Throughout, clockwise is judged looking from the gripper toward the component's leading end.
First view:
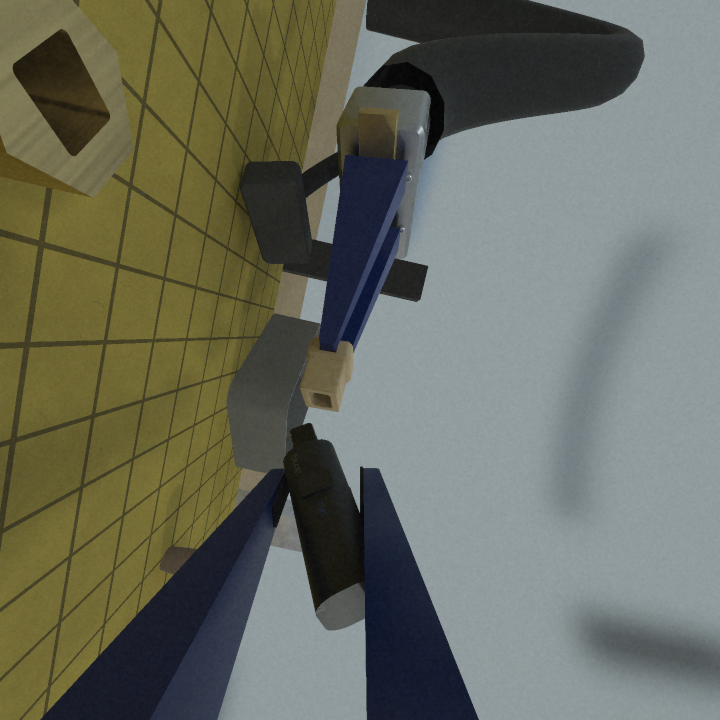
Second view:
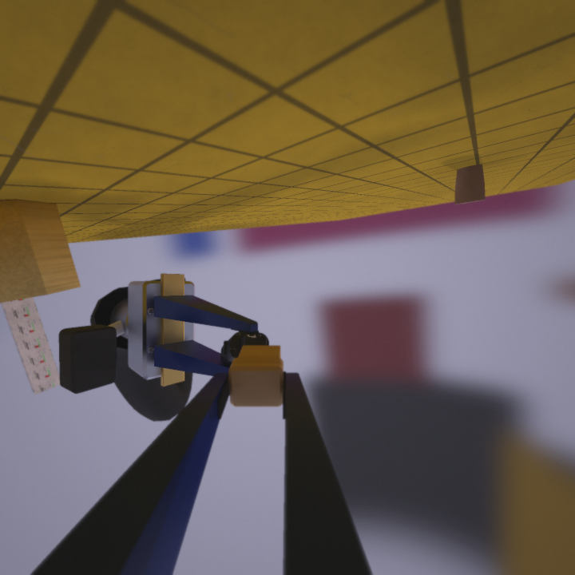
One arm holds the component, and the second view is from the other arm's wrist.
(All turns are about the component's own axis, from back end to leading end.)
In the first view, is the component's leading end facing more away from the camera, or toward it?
Away
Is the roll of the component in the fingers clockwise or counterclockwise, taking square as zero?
Counterclockwise
